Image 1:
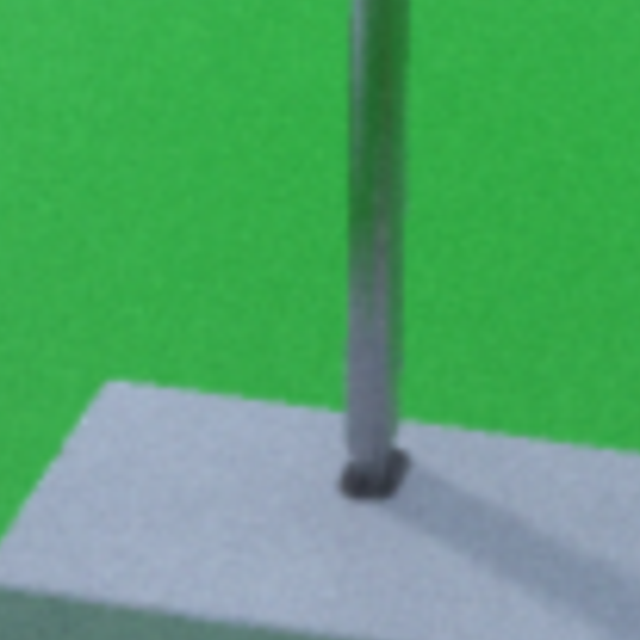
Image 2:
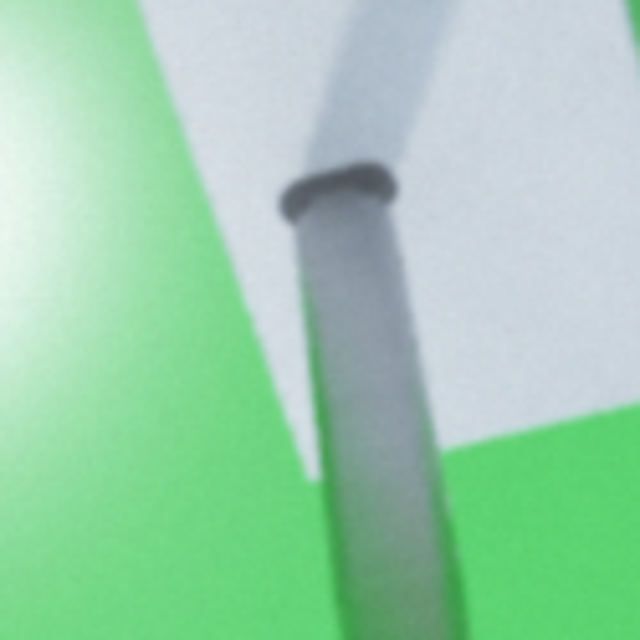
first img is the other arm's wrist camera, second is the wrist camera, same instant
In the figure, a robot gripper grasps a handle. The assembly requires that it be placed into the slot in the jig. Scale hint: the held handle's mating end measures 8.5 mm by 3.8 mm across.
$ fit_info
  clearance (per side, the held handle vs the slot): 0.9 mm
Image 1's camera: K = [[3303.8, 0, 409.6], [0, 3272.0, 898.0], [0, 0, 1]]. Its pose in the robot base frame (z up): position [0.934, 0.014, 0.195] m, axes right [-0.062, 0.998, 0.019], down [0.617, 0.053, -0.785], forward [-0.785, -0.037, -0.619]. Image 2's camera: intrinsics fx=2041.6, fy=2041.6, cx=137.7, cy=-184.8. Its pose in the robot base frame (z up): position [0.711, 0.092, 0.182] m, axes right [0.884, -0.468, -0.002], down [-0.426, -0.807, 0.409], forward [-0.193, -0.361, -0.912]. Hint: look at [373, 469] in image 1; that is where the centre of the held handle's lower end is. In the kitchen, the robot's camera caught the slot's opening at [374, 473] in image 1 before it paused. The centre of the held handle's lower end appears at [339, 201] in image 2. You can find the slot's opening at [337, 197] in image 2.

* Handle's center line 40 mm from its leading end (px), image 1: [379, 49]
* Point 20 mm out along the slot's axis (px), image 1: [377, 272]
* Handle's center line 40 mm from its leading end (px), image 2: [394, 565]
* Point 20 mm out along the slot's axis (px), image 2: [361, 355]
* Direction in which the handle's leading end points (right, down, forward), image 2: [0.00, -0.41, 0.91]
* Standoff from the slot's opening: 0.4 mm
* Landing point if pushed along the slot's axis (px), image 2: [339, 198]
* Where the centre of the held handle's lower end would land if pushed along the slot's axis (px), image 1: [373, 473]
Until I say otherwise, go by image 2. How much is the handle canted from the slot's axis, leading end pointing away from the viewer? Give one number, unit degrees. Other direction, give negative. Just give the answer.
0
